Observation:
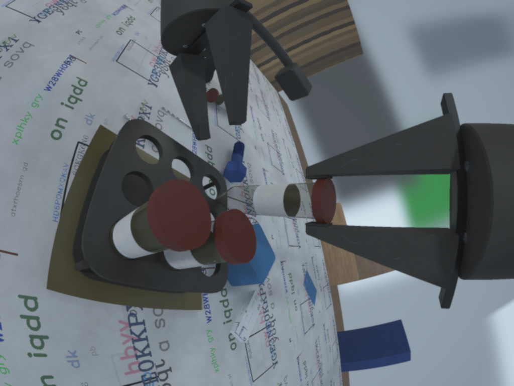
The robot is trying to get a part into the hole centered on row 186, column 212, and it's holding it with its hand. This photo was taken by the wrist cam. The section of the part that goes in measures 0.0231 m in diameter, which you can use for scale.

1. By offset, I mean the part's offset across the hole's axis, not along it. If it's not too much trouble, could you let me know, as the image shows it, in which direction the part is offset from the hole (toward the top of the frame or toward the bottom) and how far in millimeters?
Toward the bottom of the frame, 14.0 mm
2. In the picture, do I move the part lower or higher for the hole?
Move it higher in the picture.
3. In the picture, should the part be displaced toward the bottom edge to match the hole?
No
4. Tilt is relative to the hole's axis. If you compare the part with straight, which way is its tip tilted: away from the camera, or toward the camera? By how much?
Away from the camera, 17 degrees
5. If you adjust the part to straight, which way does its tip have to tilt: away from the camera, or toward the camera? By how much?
Toward the camera, 17 degrees
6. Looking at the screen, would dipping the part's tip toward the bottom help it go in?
Yes
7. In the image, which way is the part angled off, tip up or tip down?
Tip up
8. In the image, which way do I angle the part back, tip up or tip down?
Tip down
